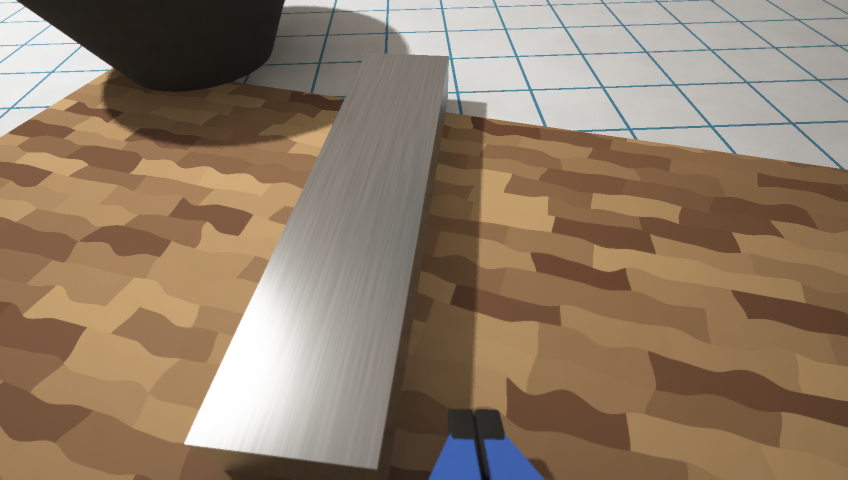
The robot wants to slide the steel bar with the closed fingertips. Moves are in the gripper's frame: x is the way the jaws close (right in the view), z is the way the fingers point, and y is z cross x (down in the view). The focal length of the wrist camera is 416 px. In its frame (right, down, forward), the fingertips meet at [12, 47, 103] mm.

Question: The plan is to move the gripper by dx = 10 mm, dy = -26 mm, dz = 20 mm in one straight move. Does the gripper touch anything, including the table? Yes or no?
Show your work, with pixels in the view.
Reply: Path of the gripper's tip: [473, 428] to [503, 303]
Height above the table: 10 mm to 18 mm
Nothing is in the way.
Answer: No

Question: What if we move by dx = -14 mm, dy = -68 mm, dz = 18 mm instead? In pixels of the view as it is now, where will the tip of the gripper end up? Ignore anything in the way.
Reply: [420, 152]

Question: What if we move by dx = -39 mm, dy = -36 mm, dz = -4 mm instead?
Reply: [306, 292]

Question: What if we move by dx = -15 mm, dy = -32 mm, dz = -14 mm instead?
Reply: [408, 328]
